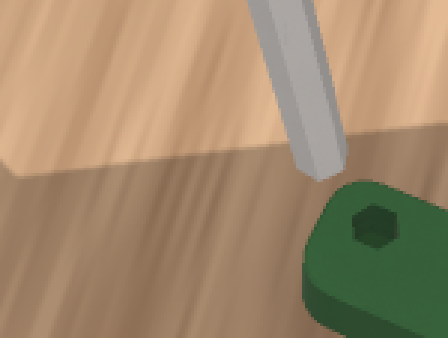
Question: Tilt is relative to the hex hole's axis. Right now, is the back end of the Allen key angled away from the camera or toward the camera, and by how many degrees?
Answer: Away from the camera, 5 degrees
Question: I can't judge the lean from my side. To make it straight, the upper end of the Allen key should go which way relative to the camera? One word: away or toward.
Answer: toward
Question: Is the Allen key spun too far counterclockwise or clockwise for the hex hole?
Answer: Clockwise
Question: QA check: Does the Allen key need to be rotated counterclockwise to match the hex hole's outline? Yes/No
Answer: Yes
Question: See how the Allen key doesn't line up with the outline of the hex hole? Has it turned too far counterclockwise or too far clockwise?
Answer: clockwise
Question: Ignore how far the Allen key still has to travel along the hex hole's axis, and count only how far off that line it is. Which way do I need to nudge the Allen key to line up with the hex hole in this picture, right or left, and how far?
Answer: Right, 10 mm
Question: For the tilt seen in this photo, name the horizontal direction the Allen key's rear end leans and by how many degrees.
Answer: Left, 10°
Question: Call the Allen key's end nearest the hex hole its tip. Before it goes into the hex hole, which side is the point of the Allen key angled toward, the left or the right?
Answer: It's angled toward the right.
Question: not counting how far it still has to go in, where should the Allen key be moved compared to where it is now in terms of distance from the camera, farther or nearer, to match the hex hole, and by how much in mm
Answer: farther, 3 mm
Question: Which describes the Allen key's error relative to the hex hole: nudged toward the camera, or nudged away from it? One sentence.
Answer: It's nudged toward the camera.
